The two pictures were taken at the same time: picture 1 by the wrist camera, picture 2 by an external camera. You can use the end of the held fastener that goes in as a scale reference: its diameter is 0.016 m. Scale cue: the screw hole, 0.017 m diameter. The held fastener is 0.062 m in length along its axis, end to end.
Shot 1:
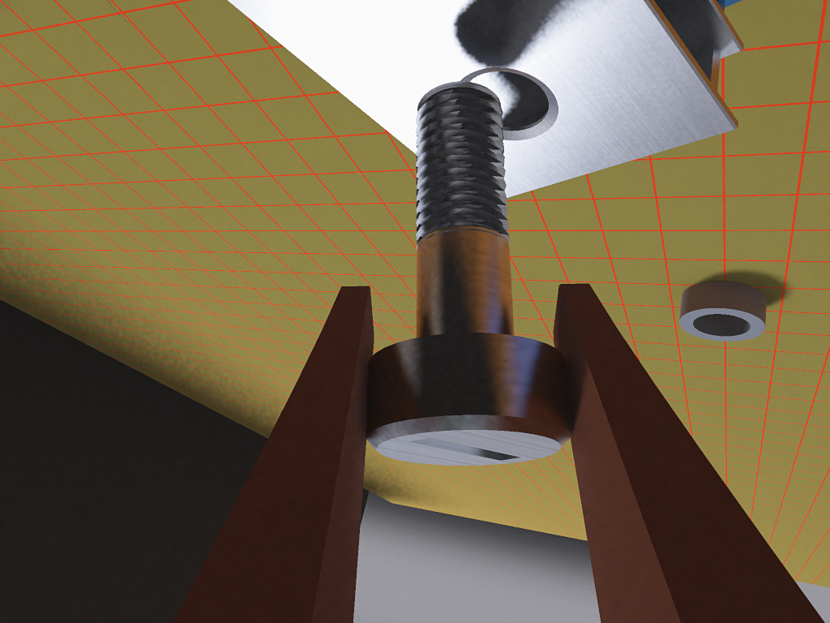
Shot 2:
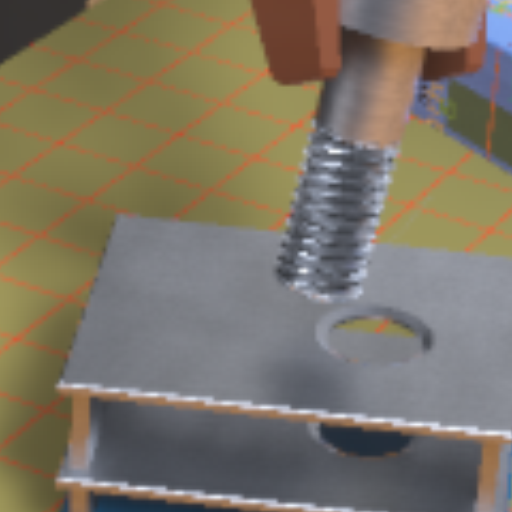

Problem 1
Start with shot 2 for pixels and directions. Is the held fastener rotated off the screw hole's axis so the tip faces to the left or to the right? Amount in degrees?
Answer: Left, 10 degrees

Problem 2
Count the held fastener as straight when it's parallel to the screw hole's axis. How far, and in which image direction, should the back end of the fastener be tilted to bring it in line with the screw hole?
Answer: 10° to the left

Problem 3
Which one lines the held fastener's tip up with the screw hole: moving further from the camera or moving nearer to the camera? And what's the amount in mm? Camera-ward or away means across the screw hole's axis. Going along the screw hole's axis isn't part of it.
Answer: Nearer, 0.5 mm

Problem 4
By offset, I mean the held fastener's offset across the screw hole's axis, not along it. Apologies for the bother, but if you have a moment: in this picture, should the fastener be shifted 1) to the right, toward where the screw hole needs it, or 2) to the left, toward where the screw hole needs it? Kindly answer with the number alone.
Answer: 1

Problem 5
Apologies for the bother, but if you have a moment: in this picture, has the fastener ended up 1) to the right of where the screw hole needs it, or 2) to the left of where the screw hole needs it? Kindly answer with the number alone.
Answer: 2

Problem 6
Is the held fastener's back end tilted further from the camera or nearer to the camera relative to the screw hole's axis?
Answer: Further

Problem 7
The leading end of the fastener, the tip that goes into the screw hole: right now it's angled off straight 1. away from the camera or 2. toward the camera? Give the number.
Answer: 2
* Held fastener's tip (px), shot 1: (458,108)
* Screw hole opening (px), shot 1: (504,106)
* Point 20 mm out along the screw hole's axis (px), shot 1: (485,191)
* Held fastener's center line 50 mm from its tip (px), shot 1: (465,370)
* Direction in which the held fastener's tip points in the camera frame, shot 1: [0.00, -0.93, 0.38]
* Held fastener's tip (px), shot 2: (315,285)
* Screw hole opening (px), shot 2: (374,334)
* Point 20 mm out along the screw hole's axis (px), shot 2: (383,233)
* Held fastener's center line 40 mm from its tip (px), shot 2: (374,67)
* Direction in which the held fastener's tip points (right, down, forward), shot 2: [-0.24, 0.86, 0.45]
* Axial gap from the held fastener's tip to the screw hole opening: 8.7 mm
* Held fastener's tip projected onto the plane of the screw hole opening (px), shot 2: (312,328)
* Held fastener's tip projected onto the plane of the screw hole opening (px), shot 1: (468,71)
